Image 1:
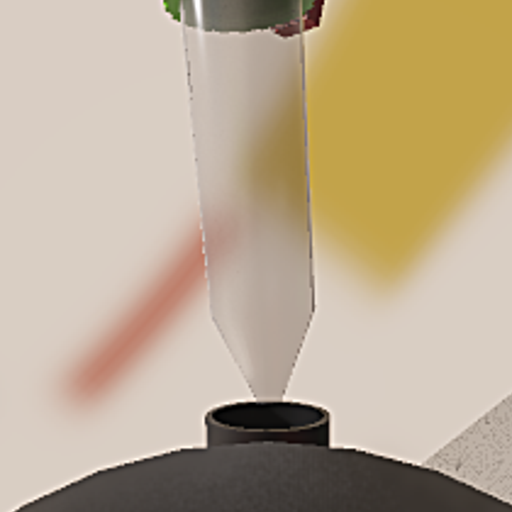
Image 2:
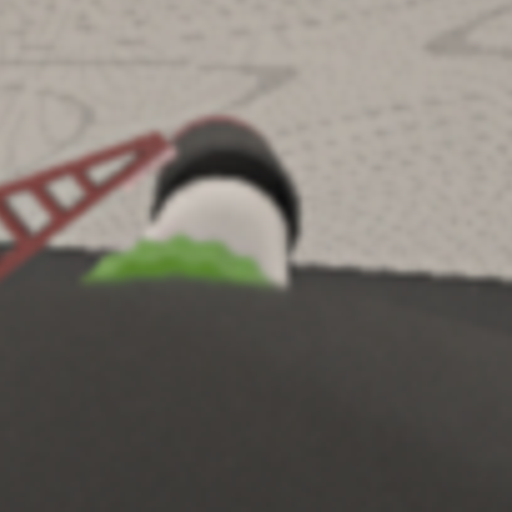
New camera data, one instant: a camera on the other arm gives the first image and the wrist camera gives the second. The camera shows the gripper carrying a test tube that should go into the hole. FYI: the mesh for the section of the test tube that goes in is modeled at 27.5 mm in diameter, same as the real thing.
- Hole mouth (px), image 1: [268, 414]
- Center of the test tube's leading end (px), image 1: [269, 400]
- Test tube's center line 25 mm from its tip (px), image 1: [262, 310]
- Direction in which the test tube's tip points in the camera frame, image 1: [0.07, 0.96, 0.29]
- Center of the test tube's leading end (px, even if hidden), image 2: [227, 222]
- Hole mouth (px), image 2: [226, 217]
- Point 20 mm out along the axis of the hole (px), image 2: [230, 235]
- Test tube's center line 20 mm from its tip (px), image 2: [221, 241]
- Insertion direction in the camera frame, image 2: [0.00, -0.16, 0.99]
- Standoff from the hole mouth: 3.9 mm
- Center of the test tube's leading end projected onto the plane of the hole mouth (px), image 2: [227, 218]
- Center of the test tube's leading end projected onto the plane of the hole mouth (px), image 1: [269, 414]
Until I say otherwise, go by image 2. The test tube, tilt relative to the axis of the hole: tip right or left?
Right
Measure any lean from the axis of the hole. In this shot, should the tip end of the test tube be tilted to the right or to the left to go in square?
It should be tilted to the left.
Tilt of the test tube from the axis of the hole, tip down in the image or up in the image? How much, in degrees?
0°
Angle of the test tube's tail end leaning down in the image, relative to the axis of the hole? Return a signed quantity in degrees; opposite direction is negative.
0
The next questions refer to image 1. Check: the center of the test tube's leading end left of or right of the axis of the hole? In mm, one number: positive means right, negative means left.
0.4
